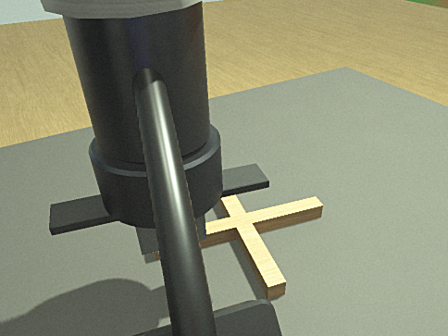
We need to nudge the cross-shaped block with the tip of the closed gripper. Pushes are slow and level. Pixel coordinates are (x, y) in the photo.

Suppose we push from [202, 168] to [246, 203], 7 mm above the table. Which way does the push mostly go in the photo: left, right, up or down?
right

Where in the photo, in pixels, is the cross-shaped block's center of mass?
[241, 226]

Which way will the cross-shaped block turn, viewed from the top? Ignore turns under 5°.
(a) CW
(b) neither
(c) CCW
a
